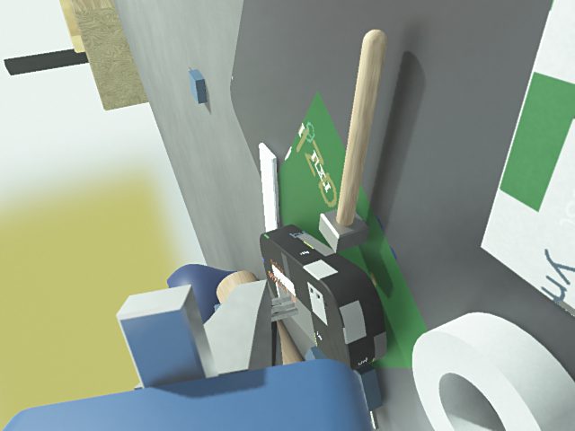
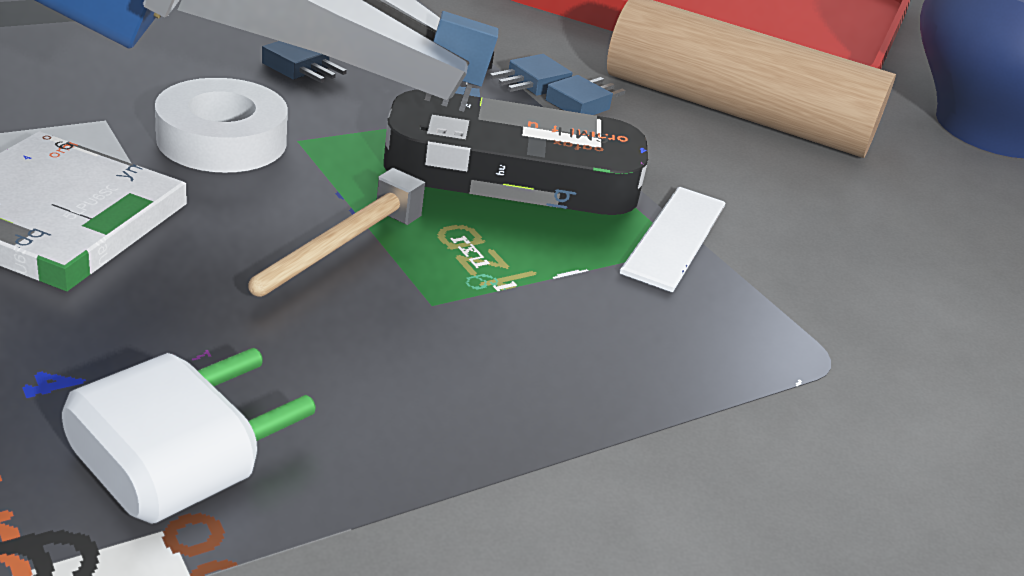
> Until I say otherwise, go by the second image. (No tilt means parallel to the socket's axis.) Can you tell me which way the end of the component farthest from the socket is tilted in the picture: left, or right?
Right

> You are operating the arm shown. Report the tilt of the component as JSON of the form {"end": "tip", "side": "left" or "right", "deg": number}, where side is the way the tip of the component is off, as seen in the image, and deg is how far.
{"end": "tip", "side": "left", "deg": 9.6}

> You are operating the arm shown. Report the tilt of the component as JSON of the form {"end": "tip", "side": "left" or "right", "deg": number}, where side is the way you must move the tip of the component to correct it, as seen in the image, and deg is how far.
{"end": "tip", "side": "right", "deg": 9.6}

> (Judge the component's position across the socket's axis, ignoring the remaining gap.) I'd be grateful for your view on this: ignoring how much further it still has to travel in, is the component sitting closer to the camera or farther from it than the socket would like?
closer
